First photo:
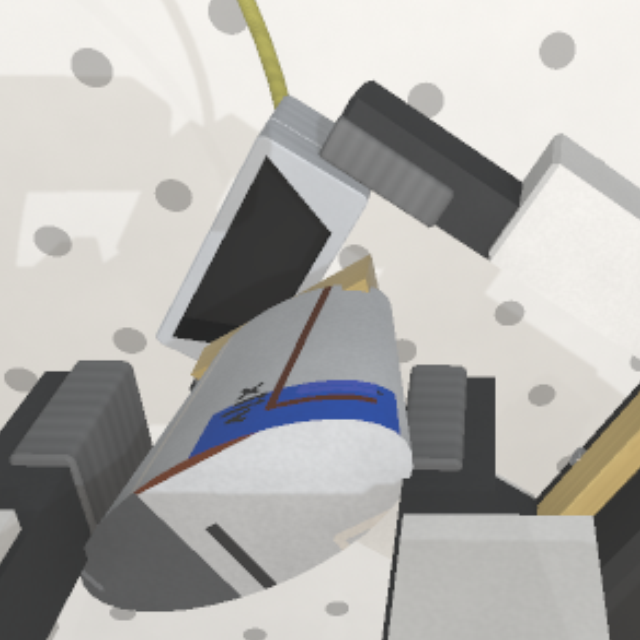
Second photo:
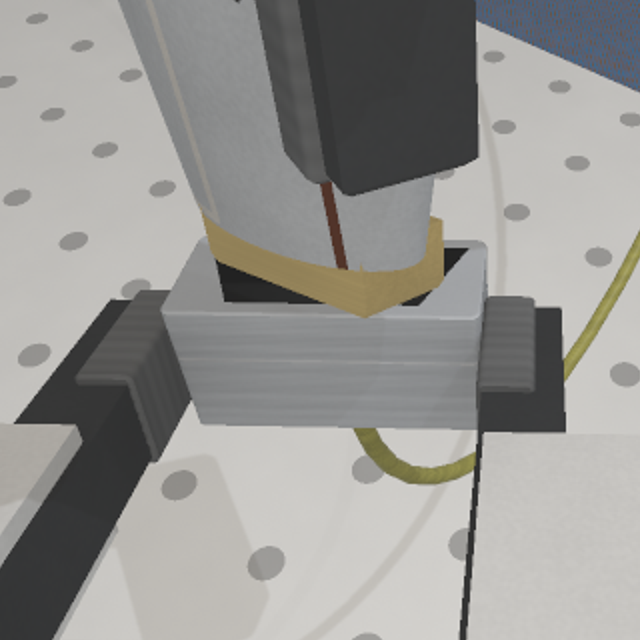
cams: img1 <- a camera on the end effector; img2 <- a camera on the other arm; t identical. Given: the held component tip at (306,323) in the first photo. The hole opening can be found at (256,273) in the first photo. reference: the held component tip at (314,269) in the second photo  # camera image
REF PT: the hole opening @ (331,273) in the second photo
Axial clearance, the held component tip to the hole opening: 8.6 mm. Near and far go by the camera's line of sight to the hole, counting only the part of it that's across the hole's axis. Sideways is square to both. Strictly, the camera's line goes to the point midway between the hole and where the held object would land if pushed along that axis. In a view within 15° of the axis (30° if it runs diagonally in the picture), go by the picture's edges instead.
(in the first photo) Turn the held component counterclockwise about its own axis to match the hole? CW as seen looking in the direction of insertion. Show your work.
Across its tip, its midline runs from (287,299) to (324,346)
Matched to the hole, that would run from (278,308) to (333,337)
So it's rolled about 27° clockwise
Answer: yes

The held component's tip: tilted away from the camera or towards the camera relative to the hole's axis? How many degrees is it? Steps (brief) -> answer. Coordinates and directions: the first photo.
Tip at (306,323)
50 mm back along its center line: (246,503)
If it were straight, that would be at (241,510)
The difference has a component of 9.1 px towards the camera
At about 5.68 px/mm, that's 9.1 / 5.68 = 1.6 mm
Its rear end leans asin(1.6 / 50) = 2° that way, so its tip points away from the camera
Answer: 2 degrees away

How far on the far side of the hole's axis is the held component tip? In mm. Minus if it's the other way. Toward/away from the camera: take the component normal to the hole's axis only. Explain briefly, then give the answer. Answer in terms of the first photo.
The first photo: tip at (306,323), hole at (256,273)
The second photo: tip at (314,269), hole at (331,273)
Let g be the gap along the axis, d the offset away from the first photo's camera, and s the offset to the right in the first photo
s ≈ 11.1 mm
In the first photo it looks 4.0 mm out along the axis: 0.5 g + 0.87 d - 0.06 s = 4.0
In the second photo it looks 0.9 mm out along the axis: 0.82 g + 0.1 d - 0.56 s = 0.9
Solving: g = 8.6 mm, d = 0.4 mm
Answer: 0.4

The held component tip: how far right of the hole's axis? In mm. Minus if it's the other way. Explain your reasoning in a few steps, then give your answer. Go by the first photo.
Tip at (306,323), hole at (256,273)
Gap along the axis ≈ 8.6 mm
Pushed straight in, it lands at (314,300)
Its miss has a component of 63.8 px right
Scale that way ≈ 5.74 px/mm
Offset = 63.8 / 5.74 = 11.1 mm
Answer: 11.1

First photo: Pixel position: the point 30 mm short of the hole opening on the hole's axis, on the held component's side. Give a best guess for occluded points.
(214,361)

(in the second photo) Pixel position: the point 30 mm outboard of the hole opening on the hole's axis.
(298,85)

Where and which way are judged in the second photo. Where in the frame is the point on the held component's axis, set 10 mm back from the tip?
(304,206)

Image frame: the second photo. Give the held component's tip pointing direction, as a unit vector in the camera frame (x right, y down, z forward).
[-0.04, 0.75, 0.66]

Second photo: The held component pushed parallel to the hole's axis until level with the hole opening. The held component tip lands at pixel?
(323,318)
